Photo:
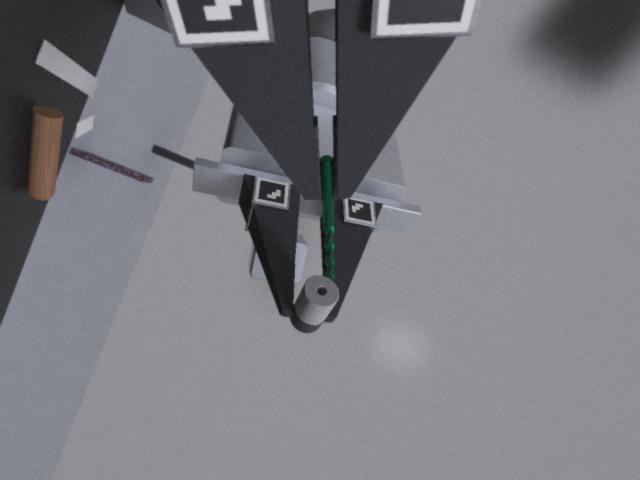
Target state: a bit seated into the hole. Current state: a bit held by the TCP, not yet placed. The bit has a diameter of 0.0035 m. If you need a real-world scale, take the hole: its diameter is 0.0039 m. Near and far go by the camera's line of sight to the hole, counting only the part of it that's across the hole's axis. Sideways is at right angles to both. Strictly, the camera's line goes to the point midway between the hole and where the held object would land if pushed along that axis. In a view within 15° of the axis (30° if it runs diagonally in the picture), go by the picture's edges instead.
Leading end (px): (330, 276)
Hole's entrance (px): (321, 290)
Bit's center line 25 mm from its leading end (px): (328, 232)
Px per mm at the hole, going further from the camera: 2.1
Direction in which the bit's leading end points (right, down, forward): [0.04, 0.63, 0.78]
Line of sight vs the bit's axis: 33.3°
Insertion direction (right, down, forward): [-0.29, 0.60, 0.74]
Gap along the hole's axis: 9.9 mm
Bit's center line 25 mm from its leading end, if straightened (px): (354, 234)
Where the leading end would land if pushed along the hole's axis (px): (321, 290)
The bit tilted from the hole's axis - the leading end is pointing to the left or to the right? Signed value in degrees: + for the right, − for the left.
17.1
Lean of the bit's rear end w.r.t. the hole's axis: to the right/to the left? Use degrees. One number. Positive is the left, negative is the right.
17.1
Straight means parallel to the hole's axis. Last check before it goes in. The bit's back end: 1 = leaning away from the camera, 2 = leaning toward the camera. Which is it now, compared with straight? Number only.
2
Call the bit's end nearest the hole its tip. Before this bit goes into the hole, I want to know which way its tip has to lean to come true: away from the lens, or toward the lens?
Toward the lens
